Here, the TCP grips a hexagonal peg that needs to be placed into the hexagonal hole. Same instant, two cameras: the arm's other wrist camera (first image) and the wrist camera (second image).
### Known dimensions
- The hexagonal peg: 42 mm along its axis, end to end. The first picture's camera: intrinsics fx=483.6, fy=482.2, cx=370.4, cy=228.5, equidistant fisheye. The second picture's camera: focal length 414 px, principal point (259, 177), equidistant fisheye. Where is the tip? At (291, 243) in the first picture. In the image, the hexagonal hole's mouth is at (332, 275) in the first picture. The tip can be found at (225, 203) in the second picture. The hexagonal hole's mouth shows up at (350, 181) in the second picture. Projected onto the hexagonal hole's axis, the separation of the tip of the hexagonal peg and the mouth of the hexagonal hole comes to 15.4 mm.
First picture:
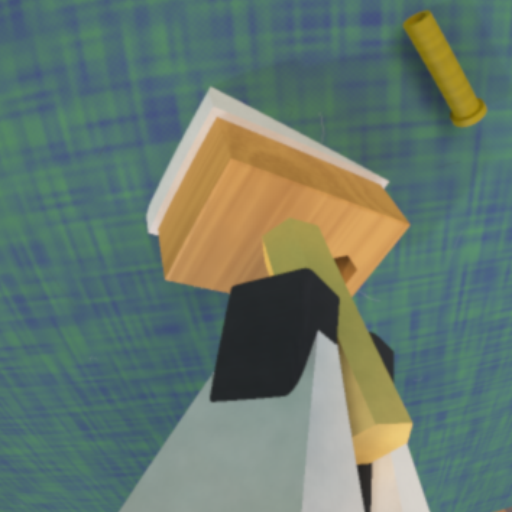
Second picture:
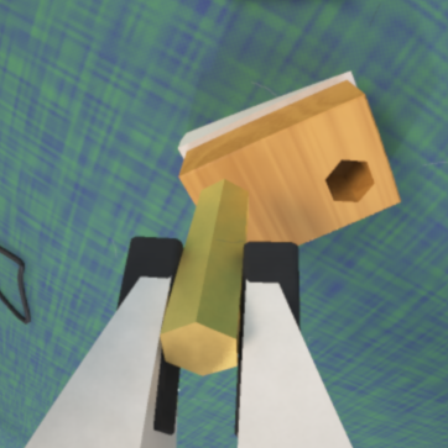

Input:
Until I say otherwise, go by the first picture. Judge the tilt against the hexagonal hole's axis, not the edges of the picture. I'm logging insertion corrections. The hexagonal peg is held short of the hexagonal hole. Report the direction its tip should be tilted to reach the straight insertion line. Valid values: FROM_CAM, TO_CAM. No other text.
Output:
TO_CAM
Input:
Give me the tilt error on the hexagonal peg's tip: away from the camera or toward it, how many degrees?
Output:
Away from the camera, 3°
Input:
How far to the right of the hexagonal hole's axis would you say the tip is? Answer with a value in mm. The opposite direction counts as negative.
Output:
-5.0
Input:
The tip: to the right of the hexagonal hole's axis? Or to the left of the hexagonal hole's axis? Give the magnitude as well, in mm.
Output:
5.0 mm left
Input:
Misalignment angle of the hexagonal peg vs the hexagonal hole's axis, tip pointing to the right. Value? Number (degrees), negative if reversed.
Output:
2
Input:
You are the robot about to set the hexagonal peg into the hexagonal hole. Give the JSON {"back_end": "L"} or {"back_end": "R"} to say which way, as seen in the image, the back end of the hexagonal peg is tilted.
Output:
{"back_end": "L"}
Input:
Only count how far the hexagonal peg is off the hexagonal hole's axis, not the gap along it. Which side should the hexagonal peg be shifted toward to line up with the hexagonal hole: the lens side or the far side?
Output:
the far side
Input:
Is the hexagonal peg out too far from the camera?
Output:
No
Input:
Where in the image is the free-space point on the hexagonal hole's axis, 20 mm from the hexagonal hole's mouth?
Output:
(363, 334)
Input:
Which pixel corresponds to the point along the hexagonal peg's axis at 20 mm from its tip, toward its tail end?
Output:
(322, 323)
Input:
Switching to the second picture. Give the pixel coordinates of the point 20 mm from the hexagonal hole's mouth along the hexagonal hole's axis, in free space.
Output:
(371, 219)
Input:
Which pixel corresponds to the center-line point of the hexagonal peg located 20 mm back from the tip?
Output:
(215, 257)
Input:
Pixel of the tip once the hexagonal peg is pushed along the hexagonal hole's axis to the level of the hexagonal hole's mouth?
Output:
(226, 174)
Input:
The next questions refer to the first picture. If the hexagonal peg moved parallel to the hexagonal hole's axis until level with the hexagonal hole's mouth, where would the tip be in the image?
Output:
(269, 195)
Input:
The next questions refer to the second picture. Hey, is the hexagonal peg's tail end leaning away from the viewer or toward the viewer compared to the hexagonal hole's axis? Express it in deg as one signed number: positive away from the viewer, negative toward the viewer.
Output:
0
